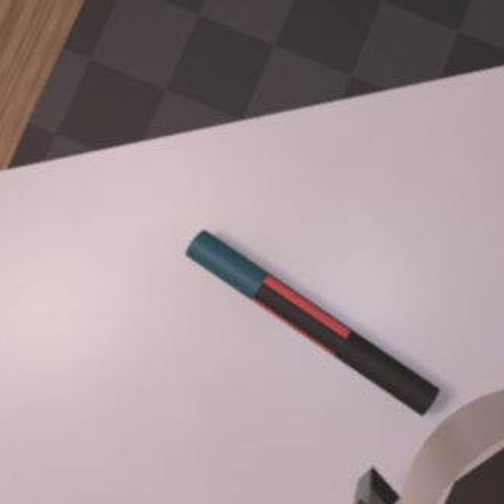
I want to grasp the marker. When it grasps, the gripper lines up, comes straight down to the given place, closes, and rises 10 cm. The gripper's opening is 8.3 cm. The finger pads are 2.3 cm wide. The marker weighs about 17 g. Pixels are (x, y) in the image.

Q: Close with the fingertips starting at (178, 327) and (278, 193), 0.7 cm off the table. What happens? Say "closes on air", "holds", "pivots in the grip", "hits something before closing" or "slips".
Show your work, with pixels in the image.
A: Way in: clear.
The fingers overlap it by 1.0 cm from their tips.
Width at the pads: 1.5 cm
Once gripped, the pads press on it head-on.
Weight: about 17 g
Center of mass: (311, 321), 5.2 cm horizontally from the middle of where it's gripped
The pads can hold that.
Answer: holds
